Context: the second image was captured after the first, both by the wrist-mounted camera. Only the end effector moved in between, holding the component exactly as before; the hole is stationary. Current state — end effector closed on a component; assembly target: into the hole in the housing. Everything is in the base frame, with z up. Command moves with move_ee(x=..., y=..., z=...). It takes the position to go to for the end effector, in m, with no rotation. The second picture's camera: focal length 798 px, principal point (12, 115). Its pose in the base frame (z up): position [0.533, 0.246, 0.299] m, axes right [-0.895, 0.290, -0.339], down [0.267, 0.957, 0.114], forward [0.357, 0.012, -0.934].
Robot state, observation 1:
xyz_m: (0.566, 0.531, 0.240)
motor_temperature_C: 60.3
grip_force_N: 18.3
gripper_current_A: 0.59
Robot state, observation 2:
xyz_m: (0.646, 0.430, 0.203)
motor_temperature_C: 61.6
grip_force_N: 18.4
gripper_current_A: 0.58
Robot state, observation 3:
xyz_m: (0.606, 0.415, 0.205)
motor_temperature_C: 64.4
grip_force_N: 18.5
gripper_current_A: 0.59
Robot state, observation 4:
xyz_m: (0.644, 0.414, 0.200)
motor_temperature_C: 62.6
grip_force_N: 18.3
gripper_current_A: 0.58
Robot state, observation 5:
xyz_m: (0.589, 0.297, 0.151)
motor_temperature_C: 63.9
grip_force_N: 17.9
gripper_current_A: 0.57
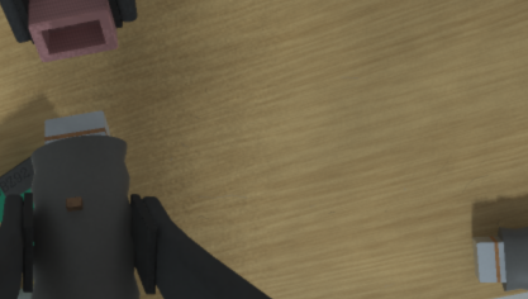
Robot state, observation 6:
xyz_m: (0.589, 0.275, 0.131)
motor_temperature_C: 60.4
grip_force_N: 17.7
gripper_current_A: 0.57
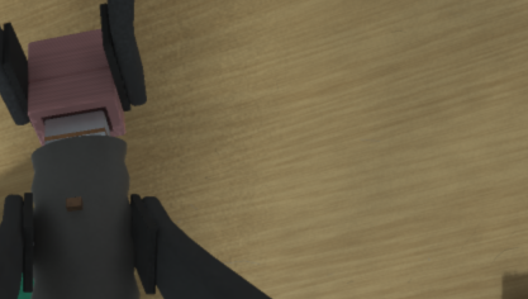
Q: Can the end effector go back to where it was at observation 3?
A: move_ee(x=0.606, y=0.415, z=0.205)
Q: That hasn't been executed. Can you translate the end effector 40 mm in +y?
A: move_ee(x=0.589, y=0.315, z=0.131)
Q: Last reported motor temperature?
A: 60.4 C
